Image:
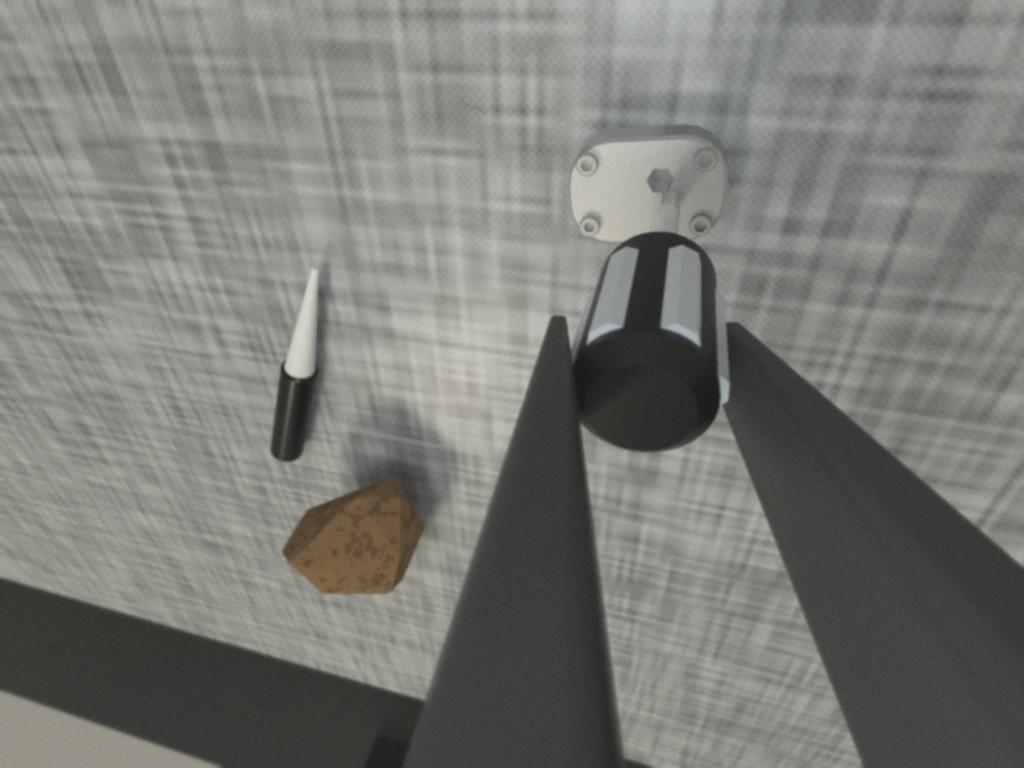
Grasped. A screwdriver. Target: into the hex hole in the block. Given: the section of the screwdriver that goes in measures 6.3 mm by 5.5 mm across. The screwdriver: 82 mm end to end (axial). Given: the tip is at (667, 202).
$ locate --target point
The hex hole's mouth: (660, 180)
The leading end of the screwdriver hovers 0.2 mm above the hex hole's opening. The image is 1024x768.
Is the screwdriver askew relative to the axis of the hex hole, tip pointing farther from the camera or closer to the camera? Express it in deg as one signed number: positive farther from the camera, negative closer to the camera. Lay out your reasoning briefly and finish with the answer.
If it were straight, the screwdriver would be seen about 20° from end-on
It's seen about 20° from end-on
Its rear end leans 20 - 20 = 0°
Answer: 0

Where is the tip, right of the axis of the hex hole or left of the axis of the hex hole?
Right

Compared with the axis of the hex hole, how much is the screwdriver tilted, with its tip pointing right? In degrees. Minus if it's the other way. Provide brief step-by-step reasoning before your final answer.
Tip at (667, 202)
50 mm back along its center line: (654, 299)
If it were straight, that would be at (648, 301)
The difference has a component of 5.0 px right
At about 5.59 px/mm, that's 5.0 / 5.59 = 0.9 mm
Its rear end leans asin(0.9 / 50) = 1° that way, so its tip points left
Answer: -1

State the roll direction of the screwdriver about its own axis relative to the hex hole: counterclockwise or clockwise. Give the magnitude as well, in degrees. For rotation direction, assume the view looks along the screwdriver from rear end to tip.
Clockwise, 6°

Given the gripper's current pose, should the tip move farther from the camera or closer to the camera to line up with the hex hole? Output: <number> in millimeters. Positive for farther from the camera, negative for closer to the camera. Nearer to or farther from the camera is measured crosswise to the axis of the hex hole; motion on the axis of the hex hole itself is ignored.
-5.0

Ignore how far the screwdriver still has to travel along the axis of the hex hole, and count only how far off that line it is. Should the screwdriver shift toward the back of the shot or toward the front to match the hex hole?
Toward the front
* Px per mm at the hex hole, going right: 4.2
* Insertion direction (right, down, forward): [0.27, -0.60, 0.76]
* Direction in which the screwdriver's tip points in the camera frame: [0.25, -0.59, 0.77]
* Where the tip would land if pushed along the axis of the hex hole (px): (667, 202)
